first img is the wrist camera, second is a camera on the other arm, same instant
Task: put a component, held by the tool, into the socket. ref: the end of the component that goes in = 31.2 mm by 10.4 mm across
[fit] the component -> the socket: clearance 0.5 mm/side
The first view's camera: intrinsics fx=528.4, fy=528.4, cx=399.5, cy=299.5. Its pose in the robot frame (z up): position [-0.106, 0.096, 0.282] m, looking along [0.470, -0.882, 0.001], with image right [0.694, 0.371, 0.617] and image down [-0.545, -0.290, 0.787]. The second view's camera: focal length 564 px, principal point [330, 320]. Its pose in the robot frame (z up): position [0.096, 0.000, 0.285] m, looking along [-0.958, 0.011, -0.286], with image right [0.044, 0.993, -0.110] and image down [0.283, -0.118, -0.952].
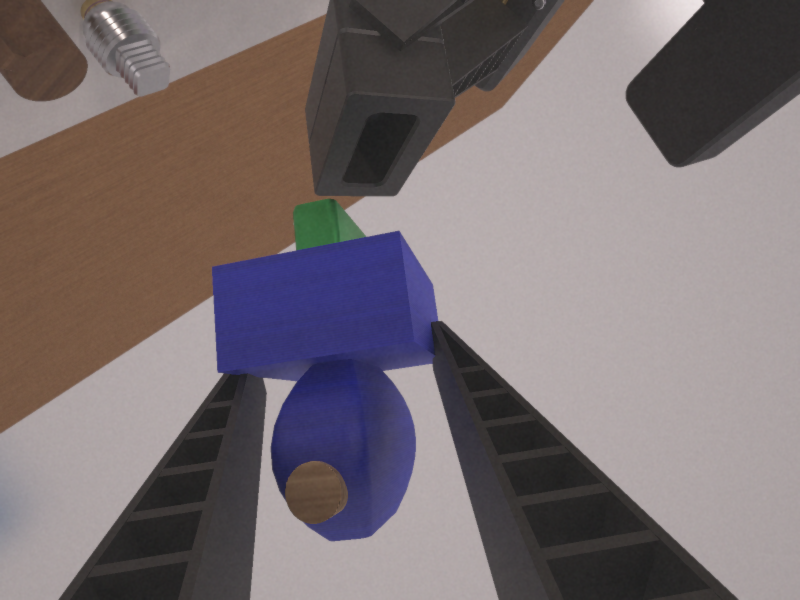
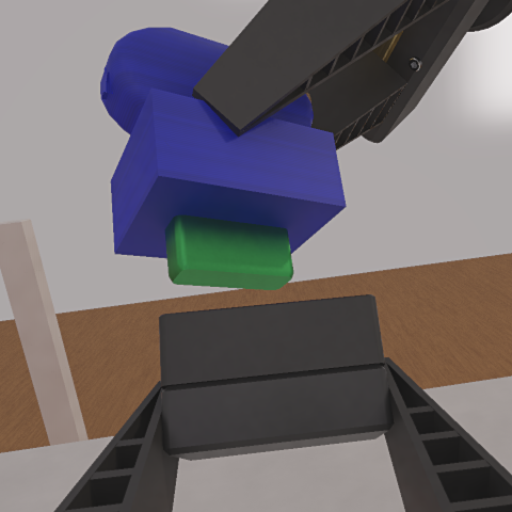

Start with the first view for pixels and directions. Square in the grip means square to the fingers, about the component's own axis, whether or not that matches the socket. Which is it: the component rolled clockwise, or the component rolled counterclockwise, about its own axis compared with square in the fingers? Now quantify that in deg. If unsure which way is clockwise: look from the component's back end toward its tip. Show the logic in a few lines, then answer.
Across its tip, its midline runs from [314, 227] to [352, 219]
Square in the fingers, that would run from [313, 225] to [353, 221]
So it's rolled about 15° counterclockwise
Answer: counterclockwise, 15°
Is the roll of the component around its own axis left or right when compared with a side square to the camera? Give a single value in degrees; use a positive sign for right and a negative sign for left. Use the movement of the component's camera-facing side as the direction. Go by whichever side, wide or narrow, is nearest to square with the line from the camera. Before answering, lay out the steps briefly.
Across its tip, its midline runs from [314, 227] to [352, 219]
Square to the camera, that would run from [313, 225] to [353, 221]
So it's rolled about 16° left
Answer: -16
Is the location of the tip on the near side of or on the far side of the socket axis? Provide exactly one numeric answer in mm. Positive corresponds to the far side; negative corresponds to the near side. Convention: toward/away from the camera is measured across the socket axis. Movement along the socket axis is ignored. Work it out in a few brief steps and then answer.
The first view: tip at [333, 223], socket at [377, 154]
The second view: tip at [234, 280], socket at [271, 320]
Let g be the gap along the axis, d the offset away from the first view's camera, and s the offset to the right in the first view
s ≈ -13.1 mm
In the first view it looks 14.9 mm out along the axis: 0.86 g + 0.5 d + 0.03 s = 14.9
In the second view it looks -8.4 mm across the axis (right is positive): -0.96 d + 0.26 s = -8.4
Solving: g = 14.8 mm, d = 5.2 mm
Answer: 5.2
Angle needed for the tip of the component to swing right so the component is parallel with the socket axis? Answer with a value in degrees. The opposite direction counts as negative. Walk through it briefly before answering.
Tip at [333, 223]
50 mm back along its center line: [355, 427]
If it were straight, that would be at [358, 426]
The difference has a component of 3.4 px left
At about 4.4 px/mm, that's 3.4 / 4.4 = 0.8 mm
Its back end leans asin(0.8 / 50) = 1° that way, so its tip points right
Answer: -1
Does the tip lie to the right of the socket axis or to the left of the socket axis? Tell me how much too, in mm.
left, 13.1 mm
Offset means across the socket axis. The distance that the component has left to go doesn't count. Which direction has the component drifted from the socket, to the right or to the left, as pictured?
It has drifted to the left.
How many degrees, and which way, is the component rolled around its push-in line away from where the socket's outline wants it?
30° counterclockwise.
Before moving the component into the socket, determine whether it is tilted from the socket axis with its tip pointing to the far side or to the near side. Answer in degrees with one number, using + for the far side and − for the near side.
-2
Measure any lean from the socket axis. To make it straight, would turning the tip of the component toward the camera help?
No
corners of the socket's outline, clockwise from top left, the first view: [371, 114], [420, 117], [381, 186], [341, 185]
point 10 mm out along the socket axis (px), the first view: [382, 190]
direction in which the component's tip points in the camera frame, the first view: [-0.13, -0.97, 0.22]
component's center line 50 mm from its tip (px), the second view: [214, 113]
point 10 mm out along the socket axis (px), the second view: [267, 279]
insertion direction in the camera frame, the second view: [0.12, 0.95, -0.28]
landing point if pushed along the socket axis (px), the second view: [238, 336]
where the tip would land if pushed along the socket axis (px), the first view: [327, 171]
